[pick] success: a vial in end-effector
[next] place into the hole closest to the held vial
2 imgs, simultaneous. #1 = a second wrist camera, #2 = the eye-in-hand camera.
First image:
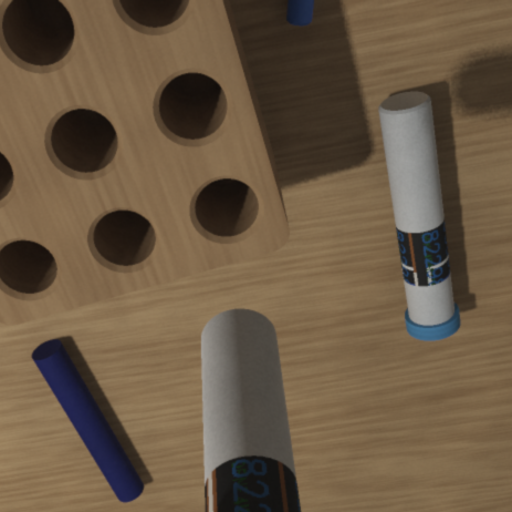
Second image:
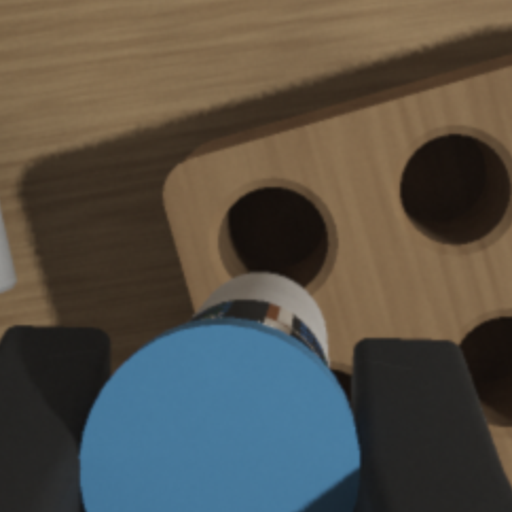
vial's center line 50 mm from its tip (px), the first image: (251, 496)
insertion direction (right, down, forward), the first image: [0.00, -0.55, 0.83]
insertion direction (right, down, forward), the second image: [0.01, -0.02, 1.00]
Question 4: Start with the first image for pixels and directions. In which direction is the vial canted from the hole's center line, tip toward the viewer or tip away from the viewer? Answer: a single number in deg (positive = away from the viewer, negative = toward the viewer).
-4
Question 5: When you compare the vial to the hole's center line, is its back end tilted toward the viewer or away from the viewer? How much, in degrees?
away, 4°
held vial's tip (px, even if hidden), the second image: (260, 339)
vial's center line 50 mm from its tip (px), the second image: (245, 387)
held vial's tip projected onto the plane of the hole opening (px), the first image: (227, 198)
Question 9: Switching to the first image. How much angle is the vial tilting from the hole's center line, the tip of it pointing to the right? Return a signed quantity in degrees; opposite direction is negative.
0
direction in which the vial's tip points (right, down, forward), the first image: [-0.01, -0.61, 0.79]
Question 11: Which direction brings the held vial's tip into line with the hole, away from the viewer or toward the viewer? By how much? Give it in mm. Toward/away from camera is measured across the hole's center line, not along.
away, 4.0 mm
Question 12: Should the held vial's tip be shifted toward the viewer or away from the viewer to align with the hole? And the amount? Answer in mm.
away, 4.0 mm
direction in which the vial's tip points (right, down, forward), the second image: [0.02, 0.05, 1.00]
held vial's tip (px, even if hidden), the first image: (238, 336)
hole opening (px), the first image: (226, 210)
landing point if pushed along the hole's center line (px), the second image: (272, 265)
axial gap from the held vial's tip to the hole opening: 77.4 mm
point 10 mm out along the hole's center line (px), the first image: (228, 224)
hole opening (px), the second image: (273, 243)
